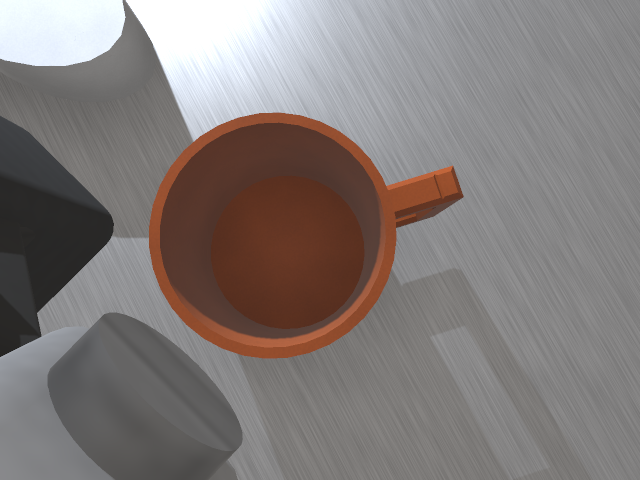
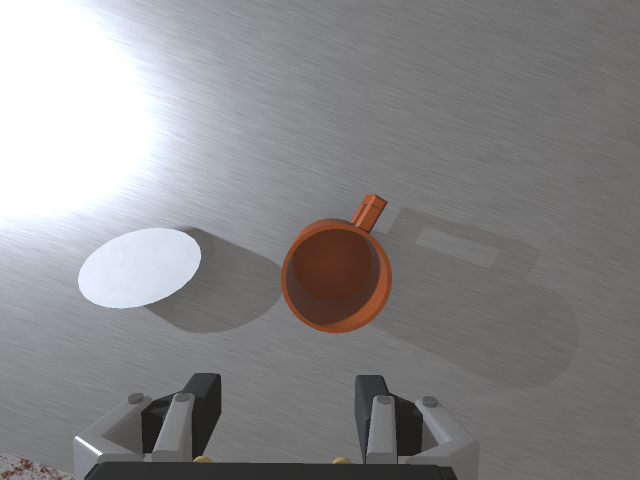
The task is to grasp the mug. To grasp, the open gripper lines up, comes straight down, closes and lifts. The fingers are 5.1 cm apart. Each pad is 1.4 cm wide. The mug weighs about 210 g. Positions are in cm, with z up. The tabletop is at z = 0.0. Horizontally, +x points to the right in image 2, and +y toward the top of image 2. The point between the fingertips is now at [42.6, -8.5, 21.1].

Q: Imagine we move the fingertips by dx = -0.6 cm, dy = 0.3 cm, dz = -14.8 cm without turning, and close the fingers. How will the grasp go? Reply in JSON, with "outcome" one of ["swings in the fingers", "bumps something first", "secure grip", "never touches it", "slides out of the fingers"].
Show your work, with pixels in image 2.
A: Open fingertips: [262, 292] and [327, 292]
Their height above the table: 6.3 cm
Way in: clear.
The fingers overlap it by 1.9 cm from their tips.
Width at the pads: 0.9 cm
Once gripped, the pads press on it about 5° from head-on.
Weight: about 210 g
Center of mass: [337, 261], 4.3 cm horizontally from the middle of where it's gripped
The pads can hold that.
Answer: {"outcome": "secure grip"}
